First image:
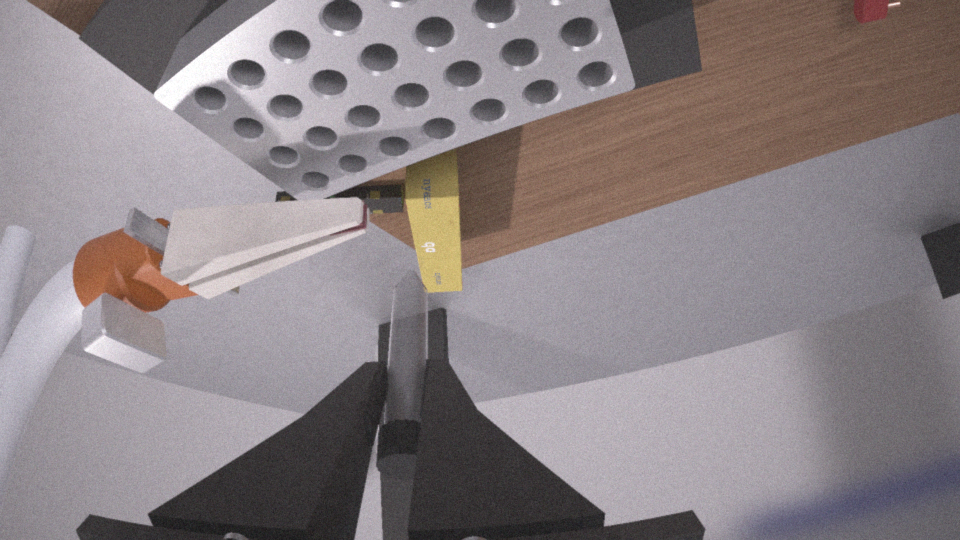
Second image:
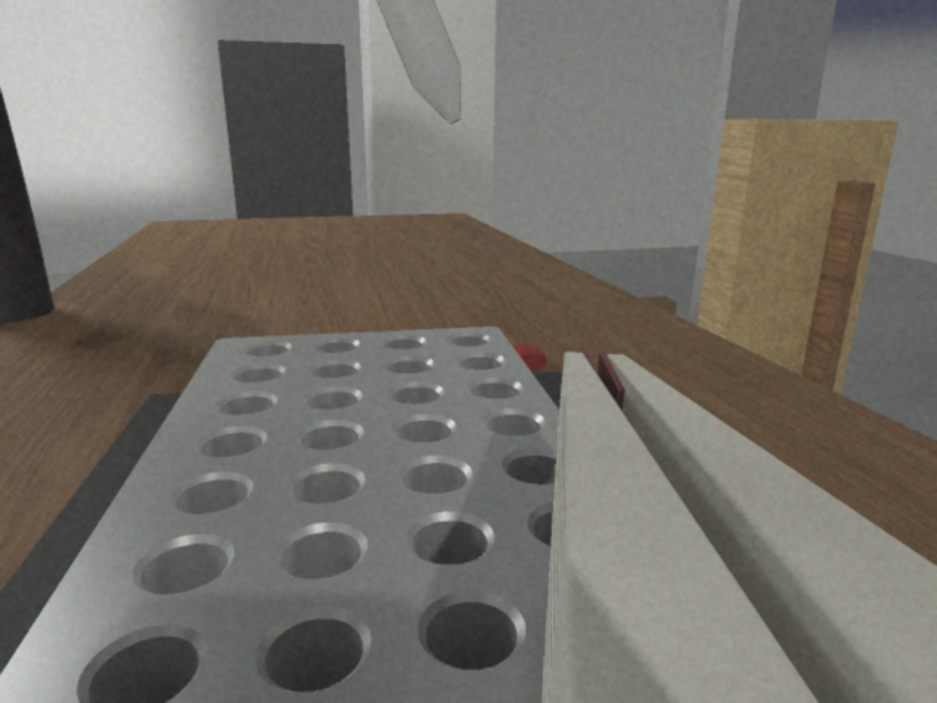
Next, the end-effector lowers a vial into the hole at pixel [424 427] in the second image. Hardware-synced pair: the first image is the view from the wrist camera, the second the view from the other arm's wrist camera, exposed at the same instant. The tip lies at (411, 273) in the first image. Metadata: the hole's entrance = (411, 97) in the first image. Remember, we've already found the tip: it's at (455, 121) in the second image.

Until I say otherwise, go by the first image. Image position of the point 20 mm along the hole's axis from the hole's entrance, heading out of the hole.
(410, 129)
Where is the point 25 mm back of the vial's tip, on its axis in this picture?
(409, 319)
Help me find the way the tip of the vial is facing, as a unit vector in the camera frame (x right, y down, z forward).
[-0.07, -0.63, 0.77]
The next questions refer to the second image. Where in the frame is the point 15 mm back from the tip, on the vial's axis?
(430, 61)
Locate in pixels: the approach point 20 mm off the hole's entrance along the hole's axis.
(422, 362)
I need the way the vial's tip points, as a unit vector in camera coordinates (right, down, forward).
[0.40, 0.90, 0.18]
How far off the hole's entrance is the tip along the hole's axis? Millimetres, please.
83.6 mm
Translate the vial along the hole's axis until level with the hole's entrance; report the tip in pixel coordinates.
(455, 432)
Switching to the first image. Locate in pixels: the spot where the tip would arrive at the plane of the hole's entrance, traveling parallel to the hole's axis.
(412, 112)
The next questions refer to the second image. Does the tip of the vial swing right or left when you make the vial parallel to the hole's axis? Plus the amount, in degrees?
23° left
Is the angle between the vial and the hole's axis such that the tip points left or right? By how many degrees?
23° right
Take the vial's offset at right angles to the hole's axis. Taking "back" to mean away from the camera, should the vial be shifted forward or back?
back
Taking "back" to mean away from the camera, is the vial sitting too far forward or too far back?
too far forward
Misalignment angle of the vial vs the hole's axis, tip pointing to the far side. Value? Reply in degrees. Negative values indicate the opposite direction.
-9
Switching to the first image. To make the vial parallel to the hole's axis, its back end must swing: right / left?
right
